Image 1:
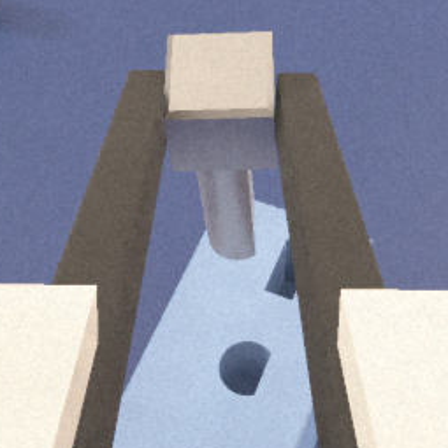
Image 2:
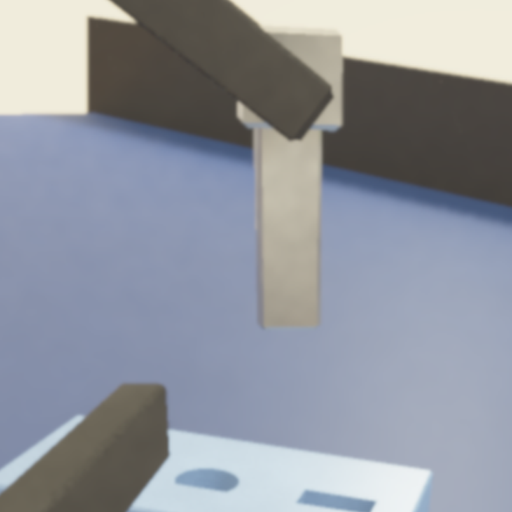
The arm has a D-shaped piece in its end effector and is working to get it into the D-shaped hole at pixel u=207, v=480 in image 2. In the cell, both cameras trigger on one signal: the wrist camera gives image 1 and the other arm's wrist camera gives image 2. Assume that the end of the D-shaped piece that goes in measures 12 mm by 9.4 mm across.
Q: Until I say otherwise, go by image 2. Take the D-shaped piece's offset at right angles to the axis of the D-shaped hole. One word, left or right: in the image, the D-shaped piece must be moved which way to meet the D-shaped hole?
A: left
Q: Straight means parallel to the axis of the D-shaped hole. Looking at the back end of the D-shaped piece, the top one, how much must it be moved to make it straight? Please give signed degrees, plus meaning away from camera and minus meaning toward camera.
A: -3°
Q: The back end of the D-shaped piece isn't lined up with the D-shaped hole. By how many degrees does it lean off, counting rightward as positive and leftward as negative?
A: -3°
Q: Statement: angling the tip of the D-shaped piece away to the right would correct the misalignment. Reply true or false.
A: false
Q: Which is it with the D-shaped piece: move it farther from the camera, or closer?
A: Move it closer to the camera, 2.9 mm.
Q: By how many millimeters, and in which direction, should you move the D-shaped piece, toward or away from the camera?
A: 2.9 mm toward the camera
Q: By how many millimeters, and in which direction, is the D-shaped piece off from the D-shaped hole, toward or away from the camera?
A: 2.9 mm away from the camera
